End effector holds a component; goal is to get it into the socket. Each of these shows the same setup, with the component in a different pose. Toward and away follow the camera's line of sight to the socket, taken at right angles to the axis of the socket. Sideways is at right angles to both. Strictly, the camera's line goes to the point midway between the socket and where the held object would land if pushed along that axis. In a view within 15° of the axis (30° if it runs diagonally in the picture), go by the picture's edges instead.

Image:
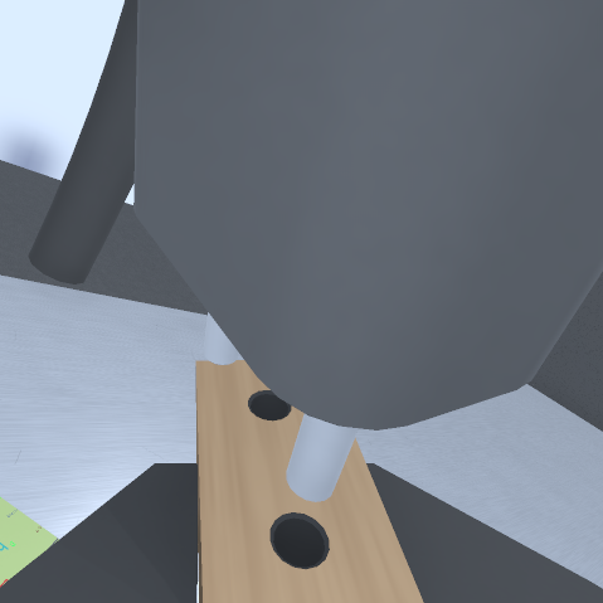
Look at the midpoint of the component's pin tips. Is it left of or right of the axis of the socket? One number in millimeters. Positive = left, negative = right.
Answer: +3
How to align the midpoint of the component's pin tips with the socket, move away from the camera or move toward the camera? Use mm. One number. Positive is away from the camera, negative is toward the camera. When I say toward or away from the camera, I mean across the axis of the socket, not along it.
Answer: +1
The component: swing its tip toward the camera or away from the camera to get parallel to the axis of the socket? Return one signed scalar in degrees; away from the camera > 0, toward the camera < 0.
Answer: 0
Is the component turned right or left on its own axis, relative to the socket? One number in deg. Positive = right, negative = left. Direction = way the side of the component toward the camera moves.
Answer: +22
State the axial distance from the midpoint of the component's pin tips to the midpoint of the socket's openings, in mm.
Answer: 8

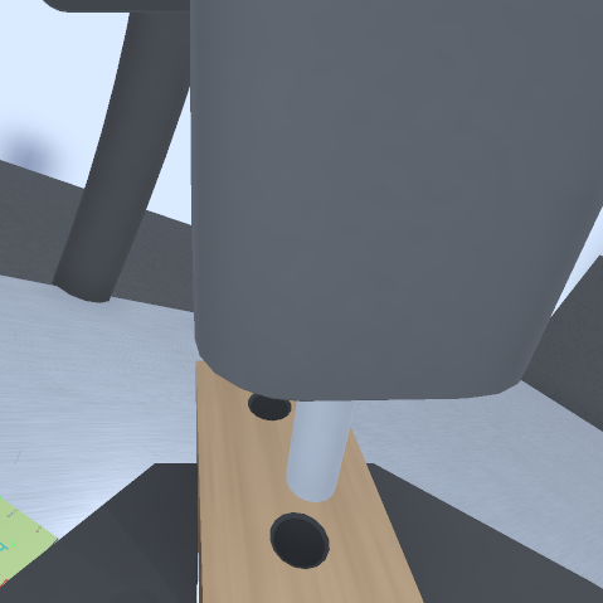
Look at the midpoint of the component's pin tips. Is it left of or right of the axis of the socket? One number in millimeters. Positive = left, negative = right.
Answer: 0
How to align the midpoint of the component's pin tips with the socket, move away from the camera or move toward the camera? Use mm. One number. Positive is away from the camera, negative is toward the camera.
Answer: 0
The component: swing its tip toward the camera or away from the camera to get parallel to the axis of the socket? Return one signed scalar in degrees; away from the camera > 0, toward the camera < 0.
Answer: 0
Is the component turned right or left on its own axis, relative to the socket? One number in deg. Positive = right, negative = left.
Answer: 0
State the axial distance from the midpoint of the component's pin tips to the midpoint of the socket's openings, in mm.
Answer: 8

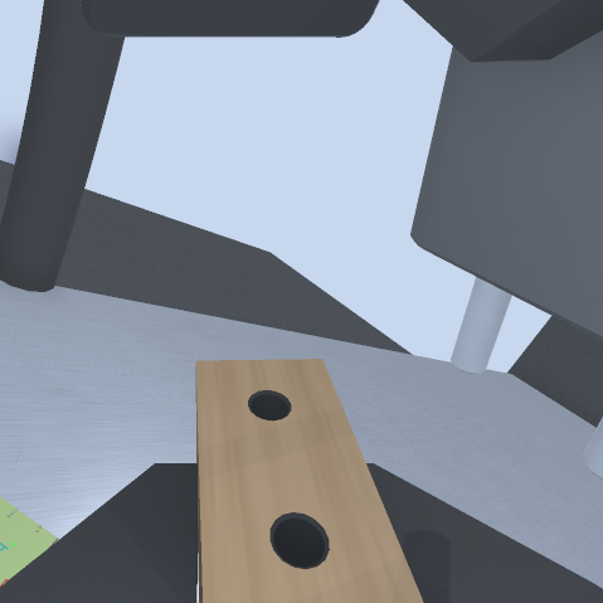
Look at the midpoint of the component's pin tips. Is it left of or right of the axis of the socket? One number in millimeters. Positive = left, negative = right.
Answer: -23
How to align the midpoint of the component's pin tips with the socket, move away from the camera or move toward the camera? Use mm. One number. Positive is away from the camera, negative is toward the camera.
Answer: -20
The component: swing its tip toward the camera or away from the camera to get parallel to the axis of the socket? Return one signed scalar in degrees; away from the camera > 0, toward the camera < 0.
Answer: +3
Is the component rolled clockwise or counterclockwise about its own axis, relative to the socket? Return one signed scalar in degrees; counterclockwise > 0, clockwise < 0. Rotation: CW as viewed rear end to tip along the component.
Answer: +14
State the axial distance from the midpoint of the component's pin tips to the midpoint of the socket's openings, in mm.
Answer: 4
